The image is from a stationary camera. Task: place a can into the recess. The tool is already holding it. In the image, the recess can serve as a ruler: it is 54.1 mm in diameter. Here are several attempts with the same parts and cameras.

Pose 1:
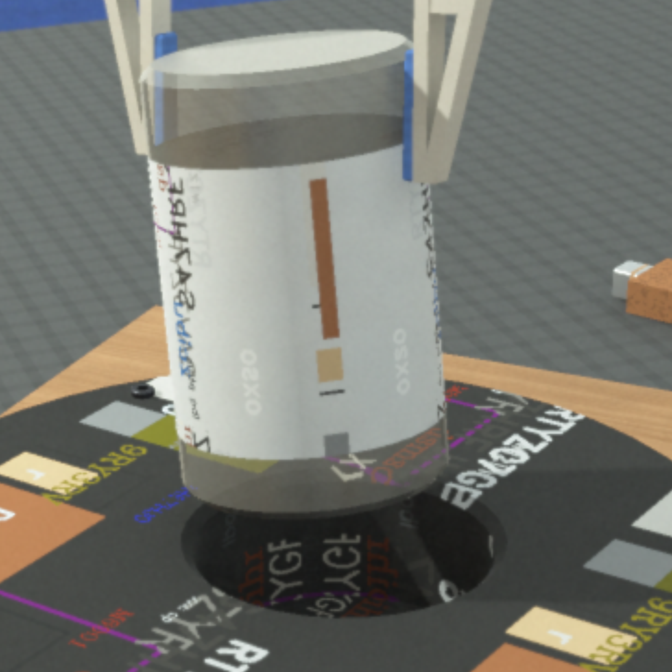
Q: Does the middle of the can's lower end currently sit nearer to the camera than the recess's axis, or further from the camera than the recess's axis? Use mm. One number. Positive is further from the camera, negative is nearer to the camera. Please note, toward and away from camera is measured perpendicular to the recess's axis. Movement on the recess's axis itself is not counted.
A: +2.4
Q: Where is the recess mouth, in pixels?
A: (342, 537)

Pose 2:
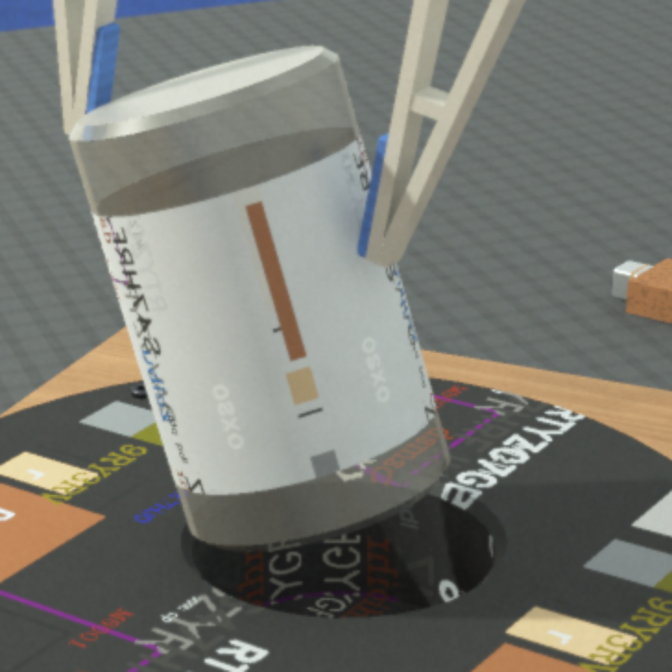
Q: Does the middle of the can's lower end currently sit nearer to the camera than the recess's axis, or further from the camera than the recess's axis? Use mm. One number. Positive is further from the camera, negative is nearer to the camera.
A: -3.6
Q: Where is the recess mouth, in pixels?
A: (342, 537)

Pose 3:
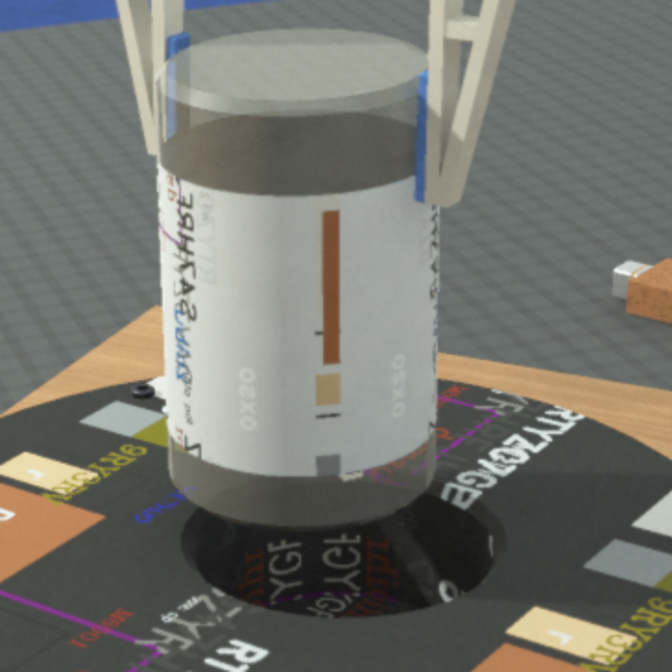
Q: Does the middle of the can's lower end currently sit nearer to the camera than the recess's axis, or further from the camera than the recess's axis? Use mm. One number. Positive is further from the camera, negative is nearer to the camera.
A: +4.6
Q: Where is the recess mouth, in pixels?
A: (342, 537)

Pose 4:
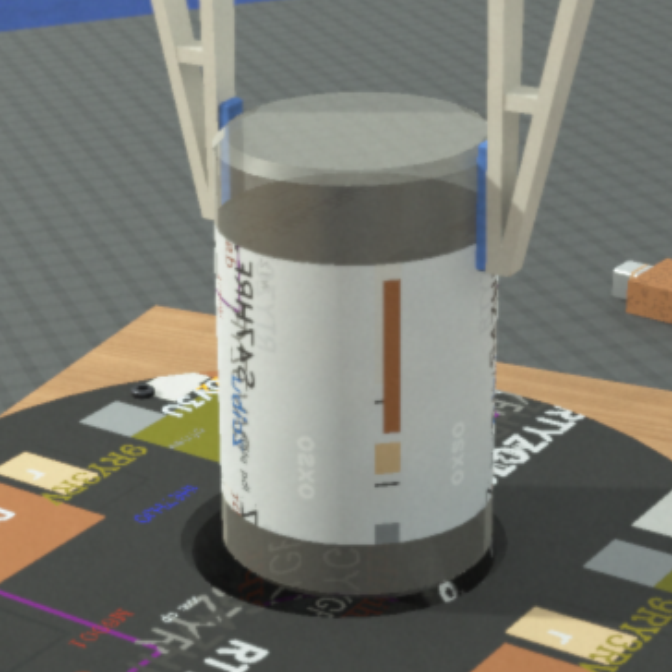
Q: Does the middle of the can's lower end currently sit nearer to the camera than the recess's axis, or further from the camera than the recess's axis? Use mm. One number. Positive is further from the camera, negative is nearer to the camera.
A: -1.5
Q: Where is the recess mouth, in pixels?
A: (342, 537)
